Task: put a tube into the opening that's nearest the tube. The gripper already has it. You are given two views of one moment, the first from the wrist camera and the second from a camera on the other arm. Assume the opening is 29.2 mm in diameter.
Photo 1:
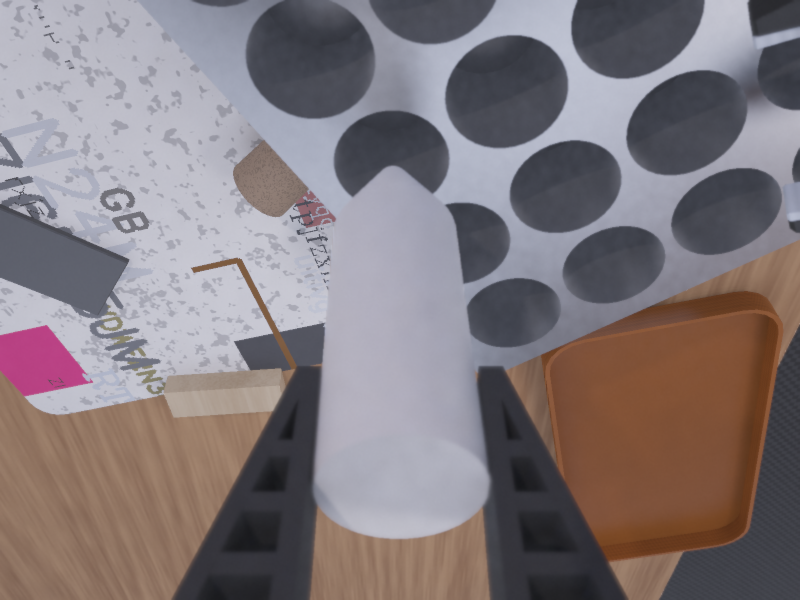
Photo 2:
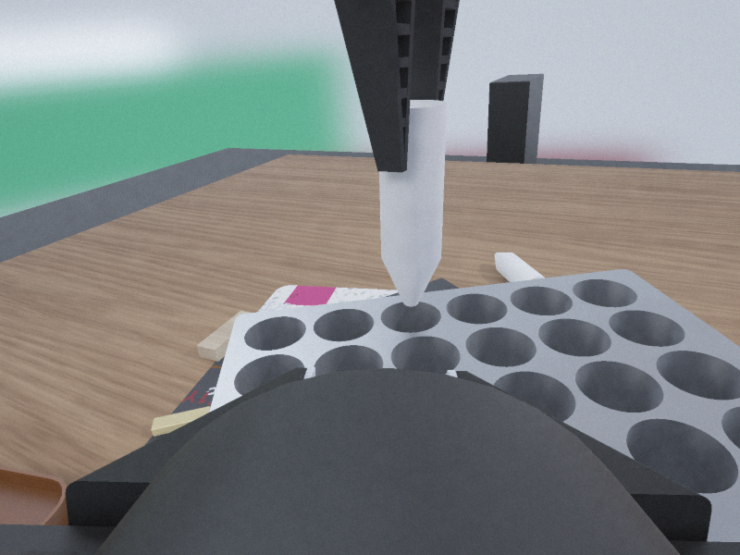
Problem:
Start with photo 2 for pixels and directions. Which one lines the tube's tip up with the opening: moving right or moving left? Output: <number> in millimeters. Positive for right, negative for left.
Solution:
-0.3
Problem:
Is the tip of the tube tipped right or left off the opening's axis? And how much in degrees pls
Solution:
left, 2 deg
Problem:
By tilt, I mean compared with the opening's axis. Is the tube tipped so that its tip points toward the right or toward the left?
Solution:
Its tip points toward the left.
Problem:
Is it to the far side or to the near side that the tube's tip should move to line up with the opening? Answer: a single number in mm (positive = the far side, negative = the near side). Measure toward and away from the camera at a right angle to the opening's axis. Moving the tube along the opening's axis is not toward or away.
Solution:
0.2
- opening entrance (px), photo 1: (391, 162)
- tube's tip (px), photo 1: (393, 178)
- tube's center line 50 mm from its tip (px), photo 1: (396, 316)
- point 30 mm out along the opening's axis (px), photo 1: (395, 237)
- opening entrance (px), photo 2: (410, 316)
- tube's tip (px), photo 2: (410, 302)
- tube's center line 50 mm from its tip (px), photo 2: (411, 201)
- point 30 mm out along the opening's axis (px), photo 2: (408, 259)
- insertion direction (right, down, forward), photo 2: [0.07, 0.89, 0.45]
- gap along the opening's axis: 7.4 mm
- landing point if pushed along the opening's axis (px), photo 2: (411, 316)
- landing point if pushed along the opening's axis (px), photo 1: (392, 161)
